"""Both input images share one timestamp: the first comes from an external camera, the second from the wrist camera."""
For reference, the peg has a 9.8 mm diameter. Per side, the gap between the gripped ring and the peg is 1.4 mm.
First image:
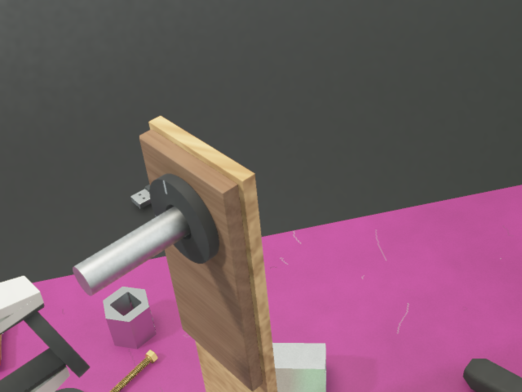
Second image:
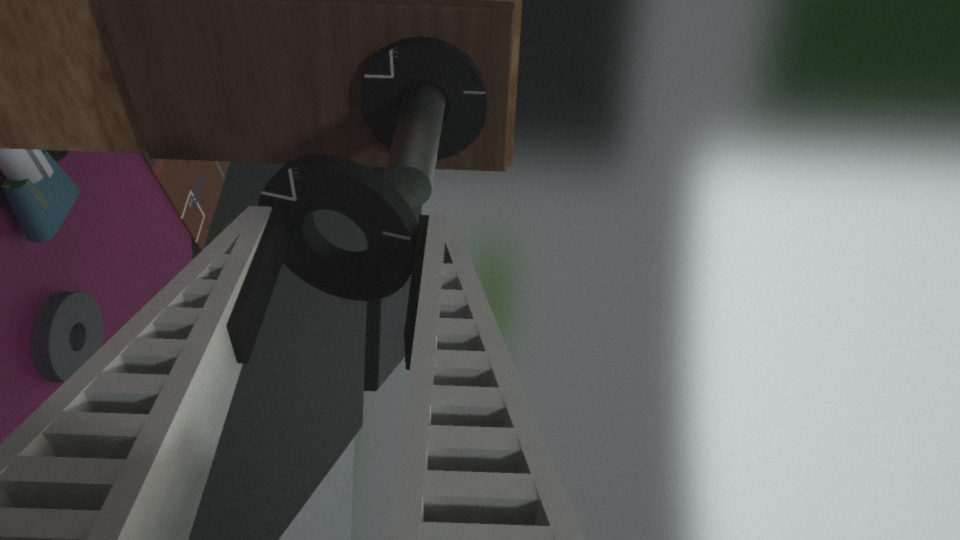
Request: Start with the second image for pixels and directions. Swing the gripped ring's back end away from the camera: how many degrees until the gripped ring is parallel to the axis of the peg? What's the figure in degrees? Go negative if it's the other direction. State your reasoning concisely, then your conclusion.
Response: Leading end at (344, 224)
10 mm back along its center line: (320, 258)
If it were straight, that would be at (334, 259)
The difference has a component of 3.6 px farther from the camera
At about 4.36 px/mm, that's 3.6 / 4.36 = 0.8 mm
Its back end leans asin(0.8 / 10) = 5° that way, so its leading end points closer to the camera
Answer: -5
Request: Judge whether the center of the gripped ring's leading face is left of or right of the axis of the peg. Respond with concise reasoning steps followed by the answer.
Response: Leading end at (344, 224), peg at (406, 187)
Gap along the axis ≈ 12.2 mm
Pushed straight on, it lands at (356, 187)
Its miss has a component of 49.3 px left
Scale that way ≈ 5.18 px/mm
Offset = 49.3 / 5.18 = 9.5 mm
Answer: left
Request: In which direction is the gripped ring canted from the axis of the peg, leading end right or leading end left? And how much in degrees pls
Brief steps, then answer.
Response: Leading end at (344, 224)
10 mm back along its center line: (320, 258)
If it were straight, that would be at (334, 259)
The difference has a component of 13.6 px left
At about 5.96 px/mm, that's 13.6 / 5.96 = 2.3 mm
Its back end leans asin(2.3 / 10) = 13° that way, so its leading end points right
Answer: 13 degrees right
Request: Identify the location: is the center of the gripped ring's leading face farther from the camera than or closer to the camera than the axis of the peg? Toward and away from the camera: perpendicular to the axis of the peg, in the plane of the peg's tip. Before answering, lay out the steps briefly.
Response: The second image: leading end at (344, 224), peg at (406, 187)
The first image: leading end at (54, 329), peg at (82, 281)
Let g be the gap along the axis, d the offset away from the second image's camera, and s the offset to the right in the second image
s ≈ -9.5 mm
In the second image it looks 8.9 mm out along the axis: 0.57 g + 0.82 d + 0.05 s = 8.9
In the first image it looks 13.4 mm out along the axis: 0.97 g - 0.12 d - 0.2 s = 13.4
Solving: g = 12.2 mm, d = 2.9 mm
Answer: farther
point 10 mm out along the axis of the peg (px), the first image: (51, 300)
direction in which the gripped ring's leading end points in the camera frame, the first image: [0.68, -0.65, 0.33]
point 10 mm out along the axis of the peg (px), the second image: (400, 217)
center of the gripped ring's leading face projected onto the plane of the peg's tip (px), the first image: (91, 305)
